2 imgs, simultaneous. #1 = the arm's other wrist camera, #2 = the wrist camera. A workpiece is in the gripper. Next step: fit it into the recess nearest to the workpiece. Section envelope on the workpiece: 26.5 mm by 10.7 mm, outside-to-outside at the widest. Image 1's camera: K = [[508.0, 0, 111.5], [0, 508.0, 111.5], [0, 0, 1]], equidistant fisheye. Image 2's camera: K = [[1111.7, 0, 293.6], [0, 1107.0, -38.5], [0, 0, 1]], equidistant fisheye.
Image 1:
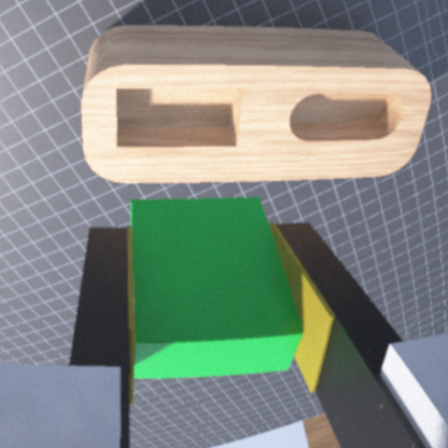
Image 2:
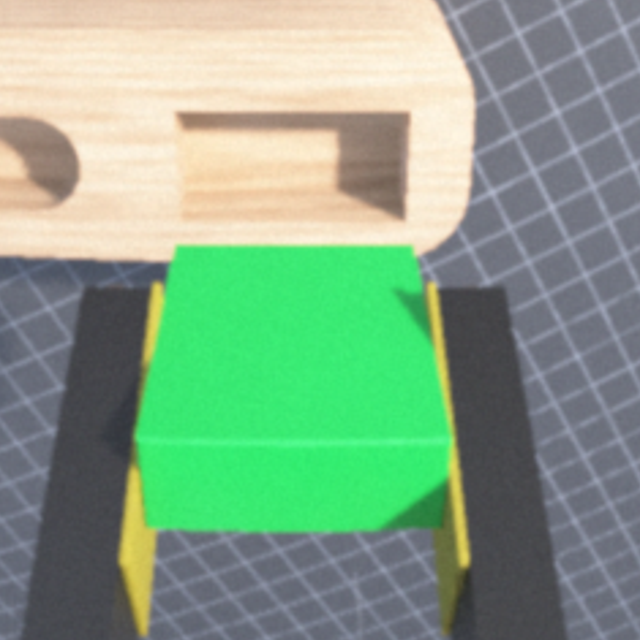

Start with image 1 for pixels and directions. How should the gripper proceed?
It's lined up and straight, so slide it straight in.

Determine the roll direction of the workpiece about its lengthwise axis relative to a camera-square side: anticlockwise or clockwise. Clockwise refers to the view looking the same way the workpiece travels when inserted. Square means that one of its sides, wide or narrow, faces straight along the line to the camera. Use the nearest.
Clockwise
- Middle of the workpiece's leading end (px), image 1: (194, 217)
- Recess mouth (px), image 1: (179, 118)
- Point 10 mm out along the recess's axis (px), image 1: (182, 138)
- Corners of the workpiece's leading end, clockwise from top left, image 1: (130, 198), (259, 195), (251, 234), (130, 237)
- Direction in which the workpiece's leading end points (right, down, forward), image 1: [0.02, -0.47, 0.88]
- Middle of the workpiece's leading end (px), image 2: (294, 284)
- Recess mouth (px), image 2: (292, 168)
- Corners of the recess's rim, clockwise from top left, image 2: (174, 110), (411, 110), (406, 222), (178, 222)
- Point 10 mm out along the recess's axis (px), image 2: (292, 198)
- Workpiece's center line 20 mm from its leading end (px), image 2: (294, 386)
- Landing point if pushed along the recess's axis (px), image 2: (294, 152)
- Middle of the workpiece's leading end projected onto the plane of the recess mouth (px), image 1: (177, 127)
